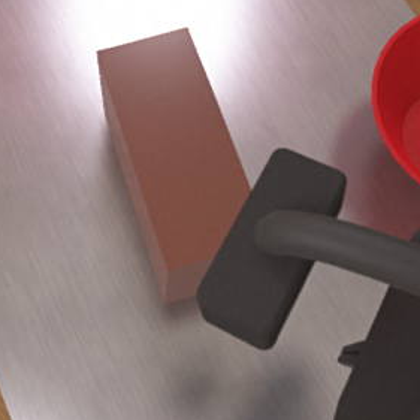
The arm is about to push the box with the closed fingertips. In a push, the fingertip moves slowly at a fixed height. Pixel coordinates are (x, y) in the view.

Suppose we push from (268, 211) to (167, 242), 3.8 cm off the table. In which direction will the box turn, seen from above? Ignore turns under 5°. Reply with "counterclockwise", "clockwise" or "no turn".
clockwise
